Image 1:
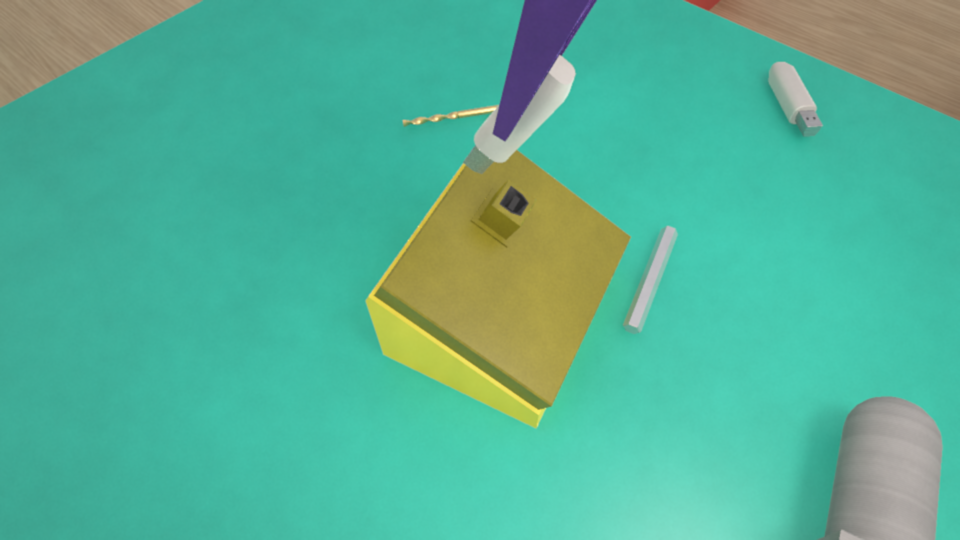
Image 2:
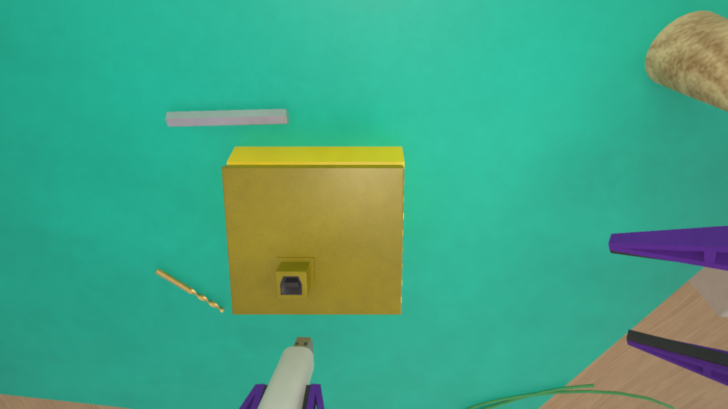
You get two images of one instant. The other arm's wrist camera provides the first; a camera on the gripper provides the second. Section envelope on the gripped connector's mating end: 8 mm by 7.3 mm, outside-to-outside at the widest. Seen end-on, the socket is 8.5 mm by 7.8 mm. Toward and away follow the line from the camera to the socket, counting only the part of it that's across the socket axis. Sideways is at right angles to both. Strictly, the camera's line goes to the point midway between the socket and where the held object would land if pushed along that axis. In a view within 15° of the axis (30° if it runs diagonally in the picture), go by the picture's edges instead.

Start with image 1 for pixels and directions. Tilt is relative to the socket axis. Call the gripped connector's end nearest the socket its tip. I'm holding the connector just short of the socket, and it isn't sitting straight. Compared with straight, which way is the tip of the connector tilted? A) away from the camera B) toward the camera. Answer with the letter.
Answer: B

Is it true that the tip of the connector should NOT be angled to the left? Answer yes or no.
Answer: yes

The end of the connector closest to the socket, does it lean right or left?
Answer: It leans left.
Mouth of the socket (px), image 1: (515, 202)
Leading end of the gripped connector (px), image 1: (476, 162)
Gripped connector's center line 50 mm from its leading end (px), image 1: (560, 69)
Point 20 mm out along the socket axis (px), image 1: (541, 176)
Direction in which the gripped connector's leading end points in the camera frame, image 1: [-0.43, 0.32, 0.84]
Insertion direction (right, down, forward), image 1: [-0.37, 0.32, 0.87]
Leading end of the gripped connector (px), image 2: (304, 344)
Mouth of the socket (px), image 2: (291, 285)
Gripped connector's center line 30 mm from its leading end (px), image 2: (287, 390)
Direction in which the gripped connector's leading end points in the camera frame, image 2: [0.04, -0.15, 0.99]
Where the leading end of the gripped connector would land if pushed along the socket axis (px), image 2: (309, 326)
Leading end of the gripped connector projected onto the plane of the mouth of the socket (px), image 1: (460, 183)
